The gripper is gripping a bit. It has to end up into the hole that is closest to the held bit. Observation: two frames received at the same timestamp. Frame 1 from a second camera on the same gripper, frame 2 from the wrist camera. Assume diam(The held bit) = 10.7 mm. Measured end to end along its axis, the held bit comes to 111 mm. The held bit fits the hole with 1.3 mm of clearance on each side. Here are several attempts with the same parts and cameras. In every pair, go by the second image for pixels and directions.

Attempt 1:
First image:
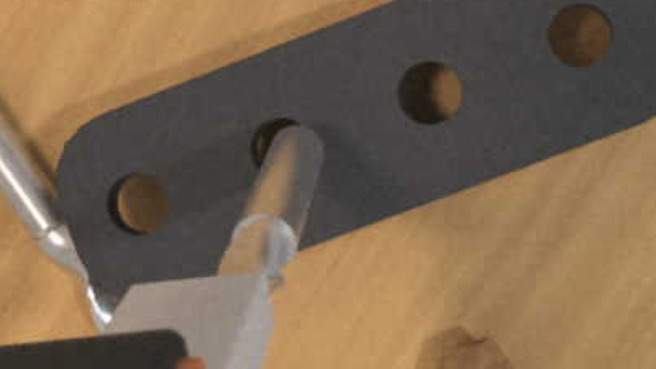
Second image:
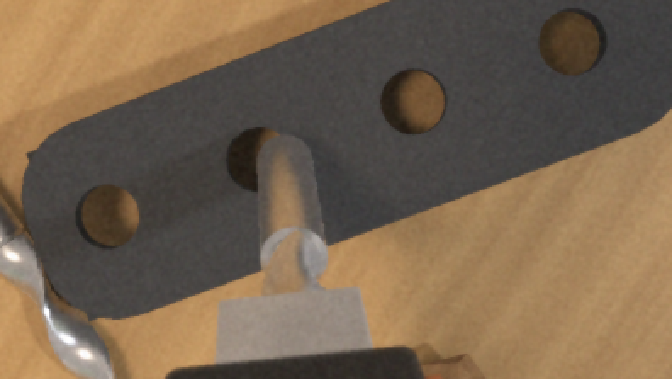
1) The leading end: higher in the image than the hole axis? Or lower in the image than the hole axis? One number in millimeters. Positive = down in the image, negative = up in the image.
-0.2
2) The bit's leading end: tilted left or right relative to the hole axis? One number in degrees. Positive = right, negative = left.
-4
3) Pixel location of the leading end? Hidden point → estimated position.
(284, 159)
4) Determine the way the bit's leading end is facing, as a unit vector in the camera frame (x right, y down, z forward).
[0.01, -0.34, 0.94]
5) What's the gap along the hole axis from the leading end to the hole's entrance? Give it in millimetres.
10.9 mm

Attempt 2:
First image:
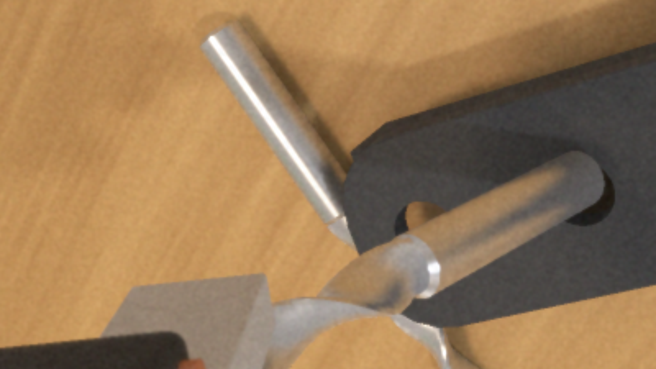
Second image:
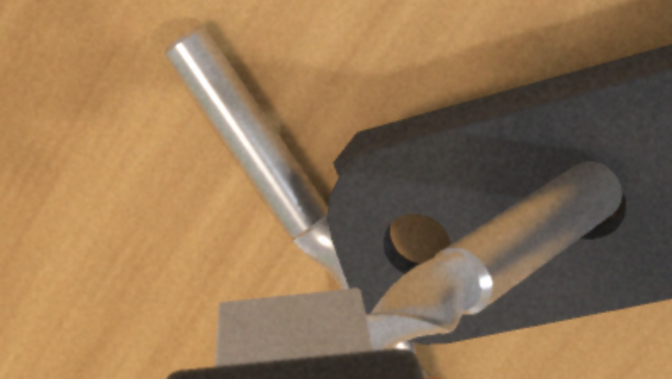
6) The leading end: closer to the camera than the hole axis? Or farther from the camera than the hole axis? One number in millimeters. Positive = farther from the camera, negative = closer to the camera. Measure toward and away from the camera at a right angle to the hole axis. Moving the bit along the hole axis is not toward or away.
-4.9
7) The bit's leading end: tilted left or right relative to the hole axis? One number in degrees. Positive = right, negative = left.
20
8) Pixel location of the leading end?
(595, 188)
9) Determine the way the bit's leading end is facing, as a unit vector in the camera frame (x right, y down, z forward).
[0.63, -0.29, 0.72]
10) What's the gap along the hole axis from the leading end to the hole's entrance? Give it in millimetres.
3.9 mm
